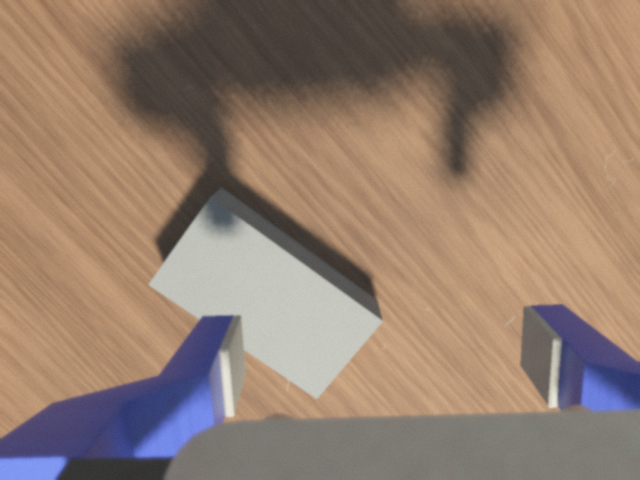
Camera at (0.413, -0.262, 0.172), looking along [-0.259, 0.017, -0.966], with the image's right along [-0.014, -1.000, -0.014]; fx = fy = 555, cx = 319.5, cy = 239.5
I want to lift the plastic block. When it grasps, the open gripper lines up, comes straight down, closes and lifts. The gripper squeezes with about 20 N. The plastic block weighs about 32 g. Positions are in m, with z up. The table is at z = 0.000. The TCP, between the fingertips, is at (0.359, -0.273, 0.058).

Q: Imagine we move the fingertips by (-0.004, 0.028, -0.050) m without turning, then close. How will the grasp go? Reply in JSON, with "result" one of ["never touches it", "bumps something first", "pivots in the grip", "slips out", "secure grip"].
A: {"result": "bumps something first"}

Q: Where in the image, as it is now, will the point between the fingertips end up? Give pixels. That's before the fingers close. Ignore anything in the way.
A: (276, 282)

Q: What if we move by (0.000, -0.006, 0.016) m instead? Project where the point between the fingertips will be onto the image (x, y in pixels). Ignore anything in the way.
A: (421, 374)

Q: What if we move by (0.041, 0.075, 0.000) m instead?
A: (20, 159)

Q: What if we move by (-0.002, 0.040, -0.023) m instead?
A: (222, 310)

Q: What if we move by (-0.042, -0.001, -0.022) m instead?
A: (374, 441)

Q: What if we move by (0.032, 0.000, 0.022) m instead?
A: (396, 224)

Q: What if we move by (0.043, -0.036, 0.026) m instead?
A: (628, 162)

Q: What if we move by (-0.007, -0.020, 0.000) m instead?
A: (468, 366)

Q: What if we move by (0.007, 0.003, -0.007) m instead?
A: (368, 299)
